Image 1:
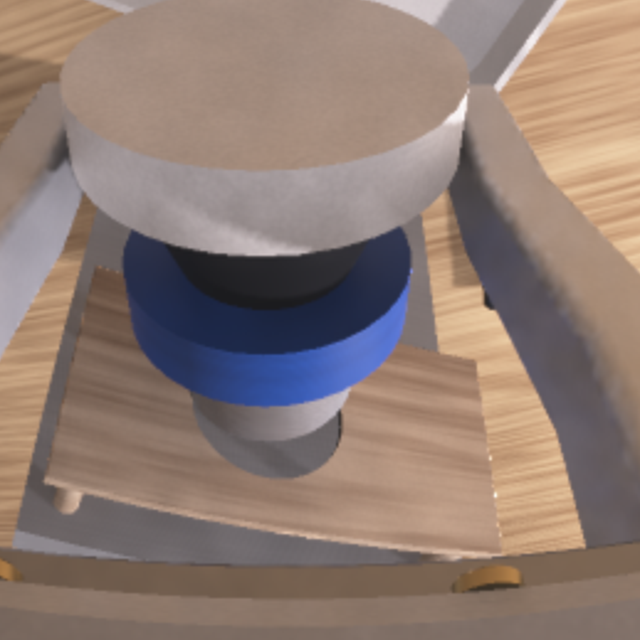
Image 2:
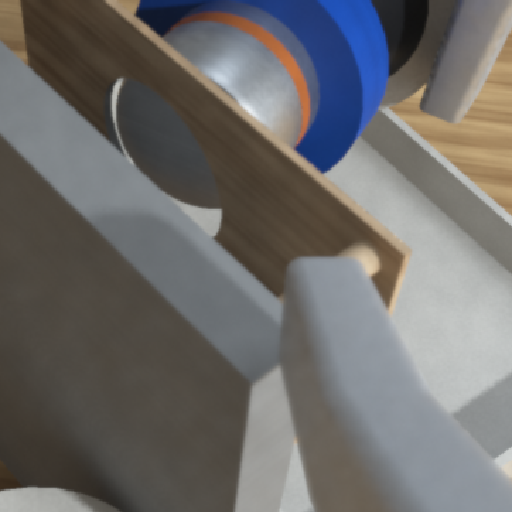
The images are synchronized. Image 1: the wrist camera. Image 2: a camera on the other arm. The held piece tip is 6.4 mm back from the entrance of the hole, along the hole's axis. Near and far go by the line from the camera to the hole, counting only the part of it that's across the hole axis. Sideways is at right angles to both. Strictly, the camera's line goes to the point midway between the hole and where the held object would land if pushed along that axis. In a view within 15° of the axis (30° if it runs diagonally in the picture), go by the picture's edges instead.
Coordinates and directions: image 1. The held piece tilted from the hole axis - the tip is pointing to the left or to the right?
Right
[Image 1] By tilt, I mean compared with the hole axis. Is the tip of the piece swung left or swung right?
It's swung right.
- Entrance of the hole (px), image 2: (168, 157)
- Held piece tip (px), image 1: (269, 380)
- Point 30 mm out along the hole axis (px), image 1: (327, 323)
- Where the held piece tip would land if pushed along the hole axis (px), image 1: (258, 396)
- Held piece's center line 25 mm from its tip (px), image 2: (251, 67)
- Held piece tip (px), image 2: (187, 140)
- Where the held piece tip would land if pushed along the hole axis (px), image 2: (159, 157)
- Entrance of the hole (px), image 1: (269, 407)
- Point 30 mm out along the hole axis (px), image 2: (296, 77)
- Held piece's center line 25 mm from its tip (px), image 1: (267, 284)
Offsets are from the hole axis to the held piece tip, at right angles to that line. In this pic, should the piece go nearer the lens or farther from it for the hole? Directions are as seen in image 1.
Nearer
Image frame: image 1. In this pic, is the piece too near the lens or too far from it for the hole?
Too far
